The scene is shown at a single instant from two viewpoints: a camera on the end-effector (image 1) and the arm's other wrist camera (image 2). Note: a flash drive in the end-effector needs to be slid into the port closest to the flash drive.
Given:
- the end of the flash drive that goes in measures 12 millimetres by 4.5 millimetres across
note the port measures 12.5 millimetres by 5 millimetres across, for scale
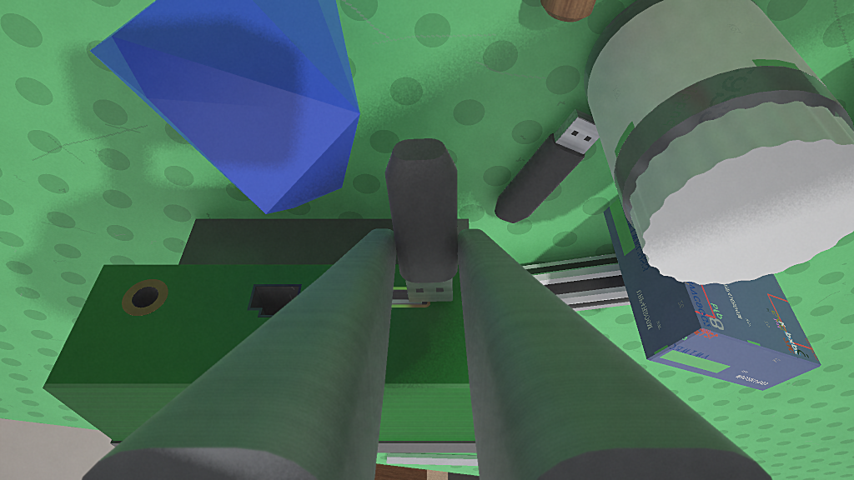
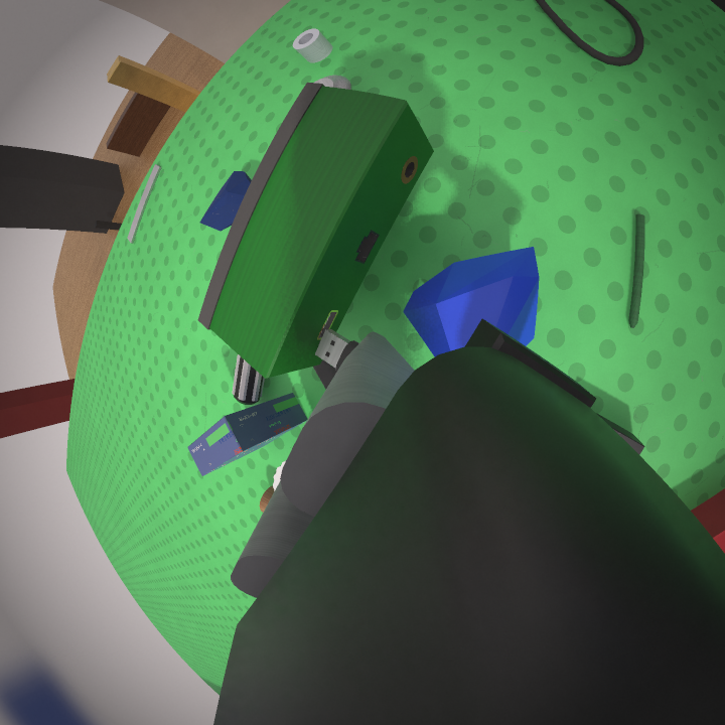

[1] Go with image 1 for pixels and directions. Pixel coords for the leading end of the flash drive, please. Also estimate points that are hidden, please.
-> (430, 295)

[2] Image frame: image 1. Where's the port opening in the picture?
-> (404, 297)

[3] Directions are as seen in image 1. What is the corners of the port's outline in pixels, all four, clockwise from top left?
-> (382, 289), (427, 289), (427, 304), (381, 304)

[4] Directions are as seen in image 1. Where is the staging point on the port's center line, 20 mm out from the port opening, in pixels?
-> (401, 252)

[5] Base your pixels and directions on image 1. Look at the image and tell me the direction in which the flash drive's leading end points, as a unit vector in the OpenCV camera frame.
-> [0.05, 0.64, 0.77]

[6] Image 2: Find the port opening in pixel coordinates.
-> (327, 325)

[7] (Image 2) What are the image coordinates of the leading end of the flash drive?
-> (322, 341)

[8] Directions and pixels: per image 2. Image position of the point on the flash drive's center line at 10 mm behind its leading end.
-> (341, 353)

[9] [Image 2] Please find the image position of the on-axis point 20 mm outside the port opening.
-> (365, 351)

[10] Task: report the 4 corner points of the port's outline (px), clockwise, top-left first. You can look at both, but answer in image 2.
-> (331, 311), (337, 311), (324, 337), (318, 338)

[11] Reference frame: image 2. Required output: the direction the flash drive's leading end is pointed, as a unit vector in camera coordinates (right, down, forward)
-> [-0.81, -0.51, 0.30]

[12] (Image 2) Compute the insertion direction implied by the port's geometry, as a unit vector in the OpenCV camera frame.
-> [-0.78, -0.55, 0.29]

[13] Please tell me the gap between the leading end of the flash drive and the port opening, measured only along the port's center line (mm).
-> 1.4 mm

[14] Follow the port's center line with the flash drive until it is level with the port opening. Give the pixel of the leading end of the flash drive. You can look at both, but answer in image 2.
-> (320, 339)

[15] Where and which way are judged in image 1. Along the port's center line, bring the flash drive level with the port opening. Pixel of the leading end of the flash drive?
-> (430, 298)

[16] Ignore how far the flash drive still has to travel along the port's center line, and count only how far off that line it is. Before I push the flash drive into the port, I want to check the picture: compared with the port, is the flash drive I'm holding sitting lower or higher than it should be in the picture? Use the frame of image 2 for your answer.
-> lower

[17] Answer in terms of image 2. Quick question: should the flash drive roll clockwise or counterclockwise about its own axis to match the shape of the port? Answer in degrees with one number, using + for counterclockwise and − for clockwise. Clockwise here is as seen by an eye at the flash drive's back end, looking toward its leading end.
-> 0.0

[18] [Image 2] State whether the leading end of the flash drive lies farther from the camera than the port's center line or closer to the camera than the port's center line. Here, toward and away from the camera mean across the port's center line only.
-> farther

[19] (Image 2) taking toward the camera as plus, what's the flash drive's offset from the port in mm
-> -2.2 mm

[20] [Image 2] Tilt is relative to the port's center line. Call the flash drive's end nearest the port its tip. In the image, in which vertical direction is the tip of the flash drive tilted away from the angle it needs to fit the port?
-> Down

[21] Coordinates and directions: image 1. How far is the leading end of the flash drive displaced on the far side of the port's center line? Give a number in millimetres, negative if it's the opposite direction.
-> -0.5
